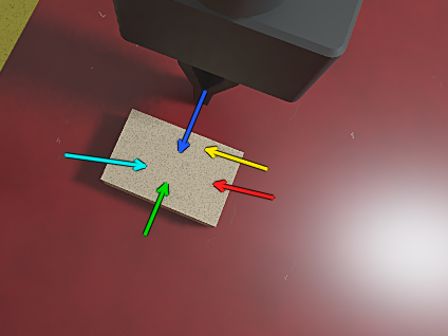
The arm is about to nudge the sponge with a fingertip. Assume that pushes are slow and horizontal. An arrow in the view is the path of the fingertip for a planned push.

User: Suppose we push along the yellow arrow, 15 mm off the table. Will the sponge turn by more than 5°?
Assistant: Yes.
